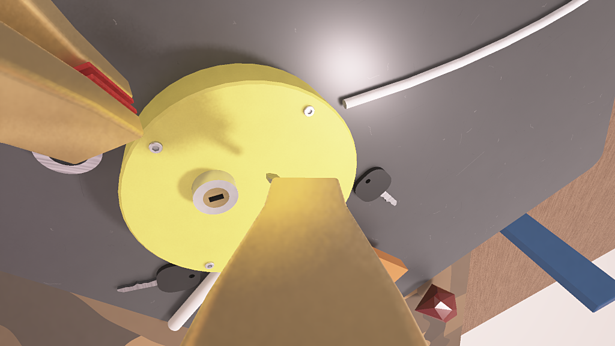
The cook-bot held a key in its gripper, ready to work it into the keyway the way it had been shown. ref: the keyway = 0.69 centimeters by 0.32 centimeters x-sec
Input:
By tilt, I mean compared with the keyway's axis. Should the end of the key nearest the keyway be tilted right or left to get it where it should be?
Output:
right
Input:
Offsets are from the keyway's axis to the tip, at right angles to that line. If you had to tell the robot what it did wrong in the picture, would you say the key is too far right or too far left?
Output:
I'd say it's too far right.
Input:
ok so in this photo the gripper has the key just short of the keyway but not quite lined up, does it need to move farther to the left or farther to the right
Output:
farther to the left
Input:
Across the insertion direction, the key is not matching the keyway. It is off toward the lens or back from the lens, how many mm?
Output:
Toward the lens, 9.2 mm.
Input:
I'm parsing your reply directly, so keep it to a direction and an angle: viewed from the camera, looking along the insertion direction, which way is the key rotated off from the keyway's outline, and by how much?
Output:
clockwise 11°
